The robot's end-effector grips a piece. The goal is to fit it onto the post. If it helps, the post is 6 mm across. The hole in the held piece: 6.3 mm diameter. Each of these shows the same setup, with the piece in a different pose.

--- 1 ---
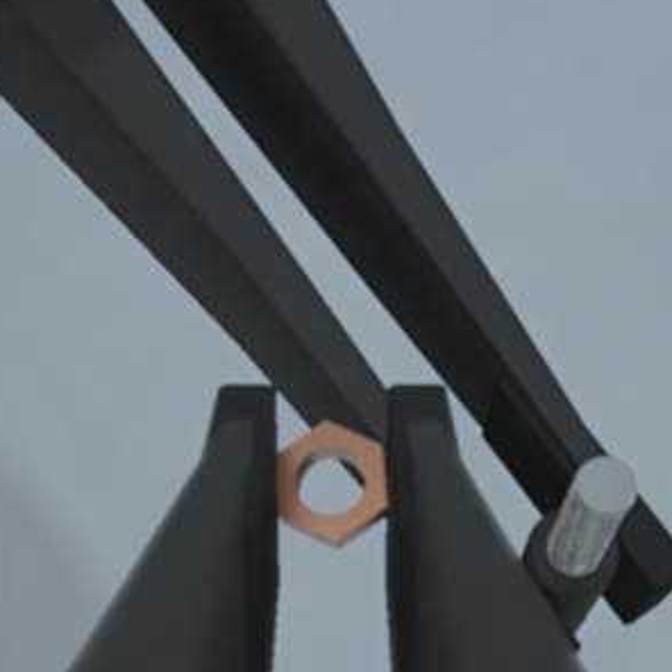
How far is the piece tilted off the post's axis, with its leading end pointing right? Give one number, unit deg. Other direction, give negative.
0.6
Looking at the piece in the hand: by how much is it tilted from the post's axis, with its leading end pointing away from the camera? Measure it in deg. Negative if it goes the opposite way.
5.8
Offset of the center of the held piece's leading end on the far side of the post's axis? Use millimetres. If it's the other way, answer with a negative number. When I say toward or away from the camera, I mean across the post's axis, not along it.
-6.8
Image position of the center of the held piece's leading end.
(333, 491)
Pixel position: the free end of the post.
(606, 485)
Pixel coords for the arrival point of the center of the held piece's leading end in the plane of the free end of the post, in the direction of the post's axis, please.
(334, 496)

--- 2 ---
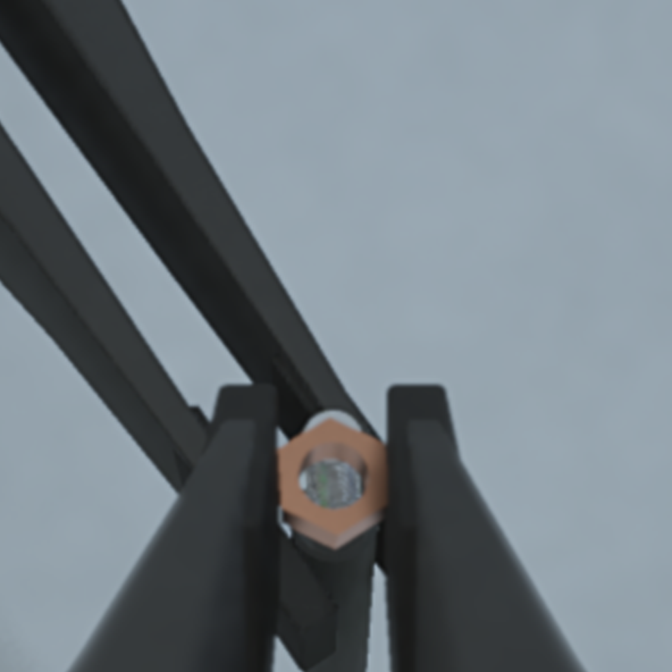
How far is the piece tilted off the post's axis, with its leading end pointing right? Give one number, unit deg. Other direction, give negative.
-3.4
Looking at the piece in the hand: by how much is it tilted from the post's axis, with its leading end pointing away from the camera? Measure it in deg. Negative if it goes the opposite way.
3.9
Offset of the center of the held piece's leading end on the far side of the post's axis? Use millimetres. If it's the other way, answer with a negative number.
-7.6
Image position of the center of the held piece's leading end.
(330, 491)
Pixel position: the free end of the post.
(332, 436)
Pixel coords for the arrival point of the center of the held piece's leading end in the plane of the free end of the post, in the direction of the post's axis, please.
(331, 510)
